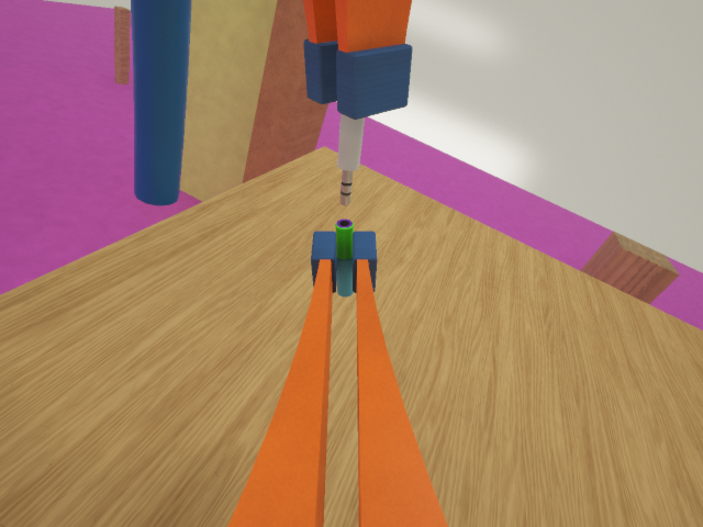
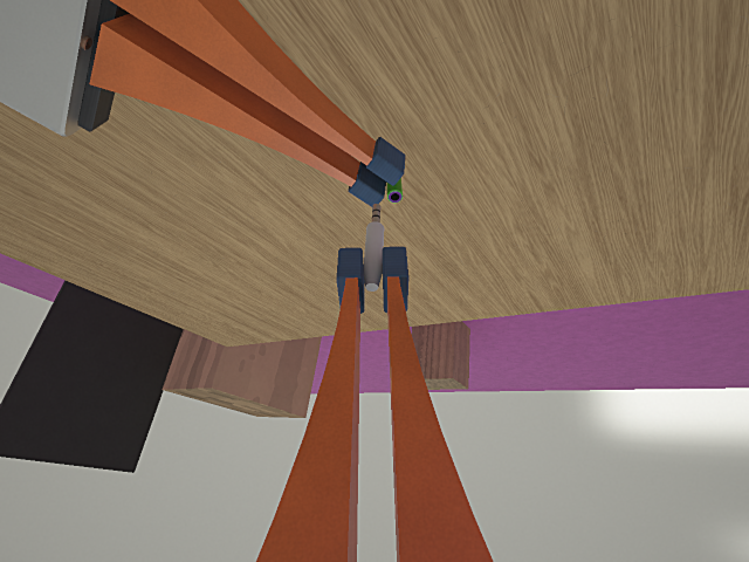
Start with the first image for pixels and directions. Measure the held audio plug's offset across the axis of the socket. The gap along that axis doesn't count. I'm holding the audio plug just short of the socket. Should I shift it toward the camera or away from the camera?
I should shift it away from the camera.
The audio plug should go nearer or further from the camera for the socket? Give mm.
Further, 10.2 mm.
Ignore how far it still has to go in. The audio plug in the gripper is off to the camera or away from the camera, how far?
To the camera, 10.2 mm.
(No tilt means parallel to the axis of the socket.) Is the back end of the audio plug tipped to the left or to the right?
right
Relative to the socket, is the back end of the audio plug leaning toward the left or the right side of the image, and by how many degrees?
Toward the right side, 5 degrees
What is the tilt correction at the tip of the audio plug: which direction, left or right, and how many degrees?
Right, 5°
